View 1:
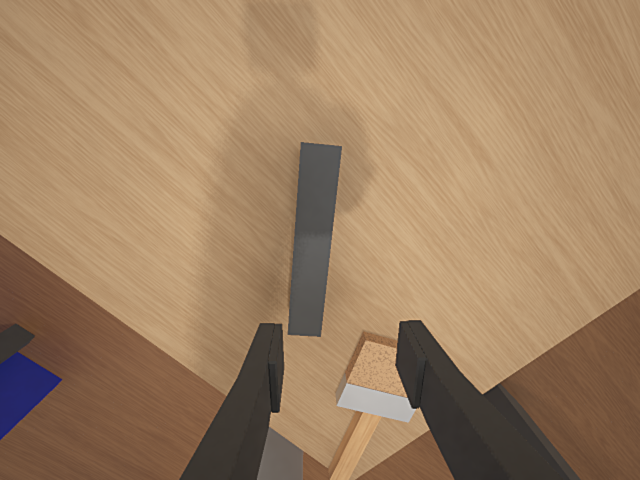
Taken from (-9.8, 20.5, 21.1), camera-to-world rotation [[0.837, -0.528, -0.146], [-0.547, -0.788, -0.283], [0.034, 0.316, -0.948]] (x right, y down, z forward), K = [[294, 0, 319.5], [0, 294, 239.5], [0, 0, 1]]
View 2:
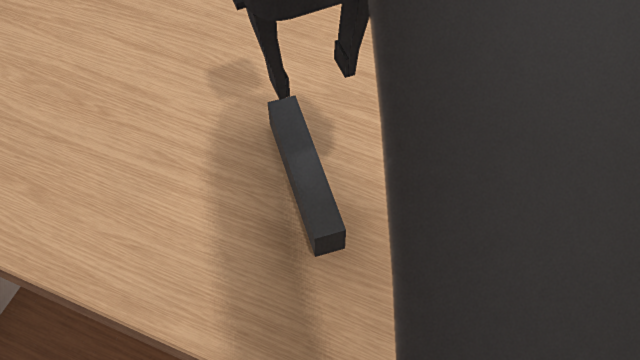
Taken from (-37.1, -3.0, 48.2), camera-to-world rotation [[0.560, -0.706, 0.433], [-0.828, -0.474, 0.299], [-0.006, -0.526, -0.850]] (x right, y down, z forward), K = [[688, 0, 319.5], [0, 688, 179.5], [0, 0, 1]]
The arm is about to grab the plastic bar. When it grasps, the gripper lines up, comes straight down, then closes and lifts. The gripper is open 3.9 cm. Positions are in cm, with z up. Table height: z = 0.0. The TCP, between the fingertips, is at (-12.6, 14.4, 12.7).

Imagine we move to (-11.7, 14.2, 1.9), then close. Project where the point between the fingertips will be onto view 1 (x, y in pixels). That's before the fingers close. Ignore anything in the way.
(337, 238)

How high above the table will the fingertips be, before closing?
1.9 cm

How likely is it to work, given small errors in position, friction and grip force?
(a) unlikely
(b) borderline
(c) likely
a
